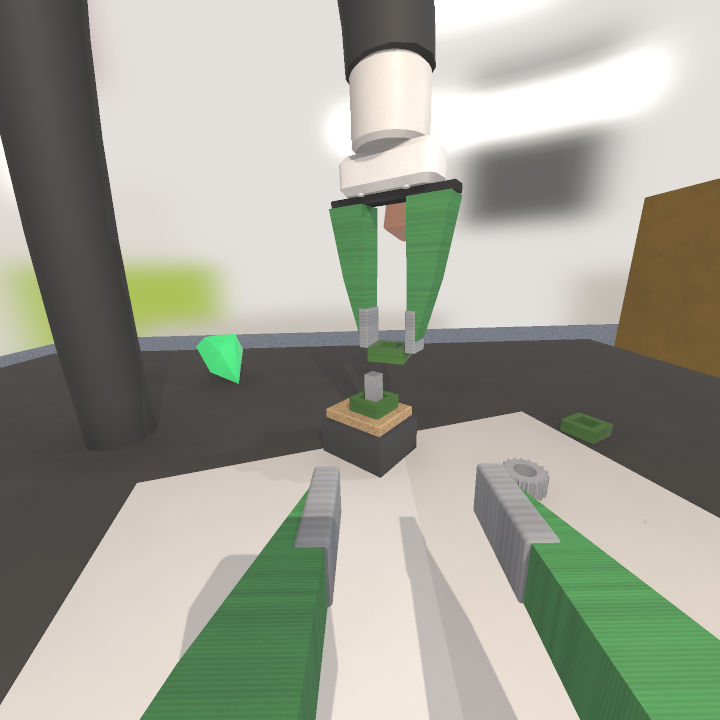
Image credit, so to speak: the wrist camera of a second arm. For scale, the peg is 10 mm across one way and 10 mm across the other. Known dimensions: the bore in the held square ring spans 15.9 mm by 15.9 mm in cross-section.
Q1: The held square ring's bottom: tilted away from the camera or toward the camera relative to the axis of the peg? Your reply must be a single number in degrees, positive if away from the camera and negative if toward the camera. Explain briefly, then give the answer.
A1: If it were straight, the held square ring would be seen about 74° from end-on
It's seen about 74° from end-on
Its top leans 74 - 74 = 0°
Answer: 0
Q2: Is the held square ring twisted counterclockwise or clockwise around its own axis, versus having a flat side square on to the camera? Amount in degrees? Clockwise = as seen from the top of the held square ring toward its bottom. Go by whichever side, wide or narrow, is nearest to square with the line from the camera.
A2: Clockwise, 16°
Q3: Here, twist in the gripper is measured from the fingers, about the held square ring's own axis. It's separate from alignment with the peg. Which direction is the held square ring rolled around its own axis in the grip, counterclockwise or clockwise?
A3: Counterclockwise
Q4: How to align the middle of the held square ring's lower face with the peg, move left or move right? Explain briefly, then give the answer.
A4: Bottom at x=390, y=358, peg at x=373, y=373
Gap along the axis ≈ 9.5 mm
Pushed straight on, it lands at x=390, y=369
Its miss has a component of 16.7 px right
Scale that way ≈ 1.29 px/mm
Offset = 16.7 / 1.29 = 12.9 mm
Answer: Left
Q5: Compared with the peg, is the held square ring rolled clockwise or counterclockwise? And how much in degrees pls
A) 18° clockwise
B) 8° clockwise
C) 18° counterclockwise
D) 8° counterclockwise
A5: C
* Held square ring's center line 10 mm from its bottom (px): x=390, y=345
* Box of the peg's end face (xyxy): [364, 370, 382, 376]
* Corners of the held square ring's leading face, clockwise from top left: x=366, y=361, x=378, y=352, x=412, y=355, x=403, y=365
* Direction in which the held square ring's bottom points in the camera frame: [0.01, 0.96, 0.29]
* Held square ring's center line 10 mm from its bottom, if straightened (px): x=390, y=345
